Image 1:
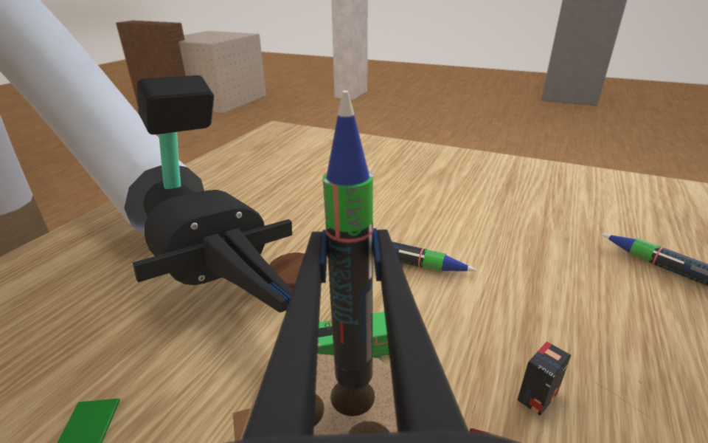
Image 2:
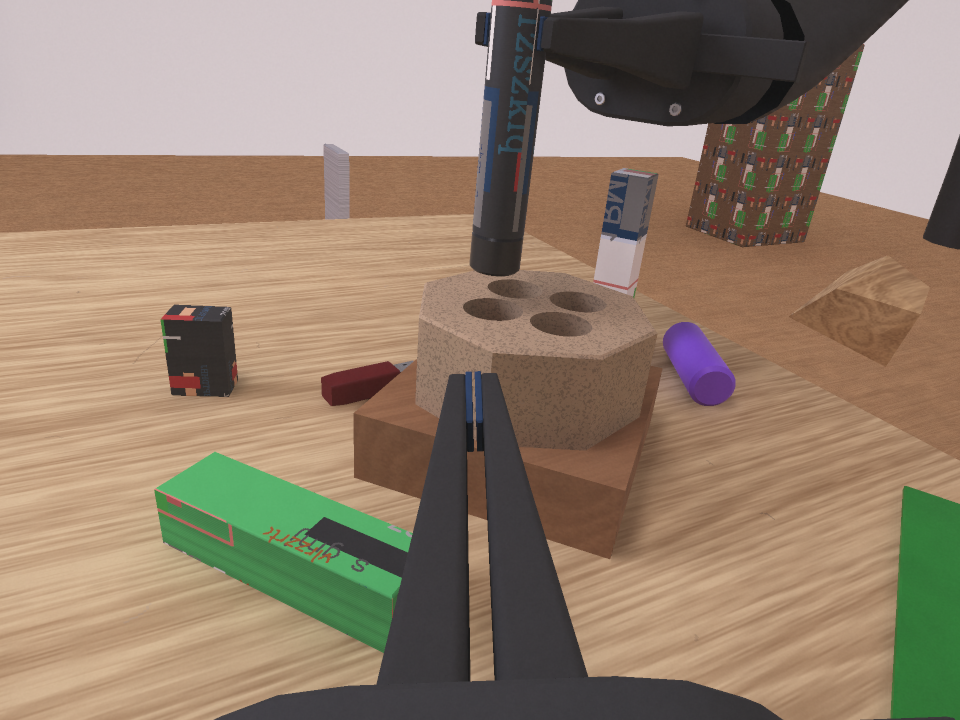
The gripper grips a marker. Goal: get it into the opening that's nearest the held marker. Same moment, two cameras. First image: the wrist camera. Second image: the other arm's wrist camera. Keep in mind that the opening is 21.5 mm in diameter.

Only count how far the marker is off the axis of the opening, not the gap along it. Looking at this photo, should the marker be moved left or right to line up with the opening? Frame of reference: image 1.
It should be moved left.

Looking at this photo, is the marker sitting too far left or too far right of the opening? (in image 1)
It's sitting too far right.

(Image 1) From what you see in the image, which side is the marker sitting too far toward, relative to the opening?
The right
